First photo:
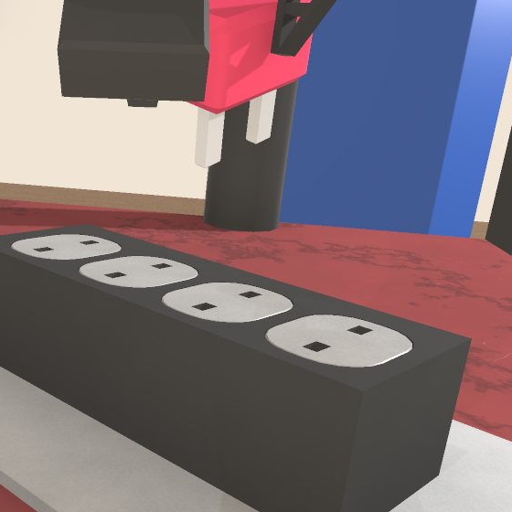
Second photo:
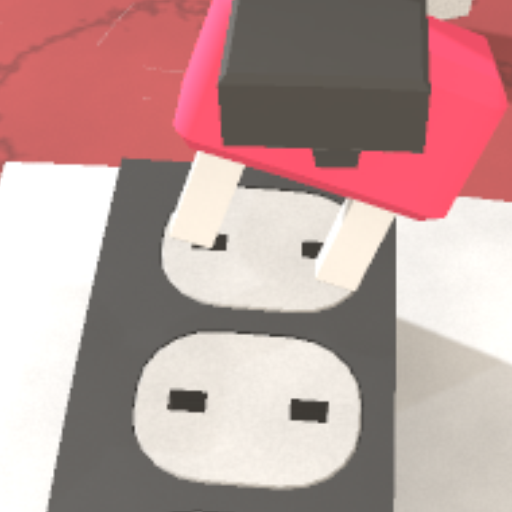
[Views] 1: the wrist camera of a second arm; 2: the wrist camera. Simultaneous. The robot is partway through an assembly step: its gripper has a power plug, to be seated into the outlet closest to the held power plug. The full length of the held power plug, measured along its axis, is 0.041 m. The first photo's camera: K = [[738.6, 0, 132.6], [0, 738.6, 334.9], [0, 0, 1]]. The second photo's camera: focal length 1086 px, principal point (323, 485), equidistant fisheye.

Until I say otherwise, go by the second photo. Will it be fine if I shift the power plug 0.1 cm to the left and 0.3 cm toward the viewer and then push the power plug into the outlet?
Not yet. That move goes the wrong way. Swing the power plug's back end 17 degrees to the left and 12 degrees toward the viewer, pivoting on its leading end. Shift the power plug 0.1 cm to the left and 0.3 cm away from the viewer. Then push it straight in.
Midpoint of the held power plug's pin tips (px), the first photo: (233, 151)
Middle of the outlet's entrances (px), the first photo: (227, 300)
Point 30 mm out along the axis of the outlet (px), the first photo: (239, 202)
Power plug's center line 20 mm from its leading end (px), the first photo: (240, 82)
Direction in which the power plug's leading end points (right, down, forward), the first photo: [-0.01, 0.76, 0.65]
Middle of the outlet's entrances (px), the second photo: (248, 405)
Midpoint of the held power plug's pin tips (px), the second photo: (263, 258)
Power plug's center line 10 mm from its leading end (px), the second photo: (286, 204)
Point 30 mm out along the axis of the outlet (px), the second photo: (253, 300)
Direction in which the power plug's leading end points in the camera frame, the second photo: [-0.37, 0.62, 0.70]
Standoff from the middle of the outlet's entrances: 4.4 cm
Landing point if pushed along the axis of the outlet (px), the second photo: (253, 421)
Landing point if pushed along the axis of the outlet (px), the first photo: (217, 298)
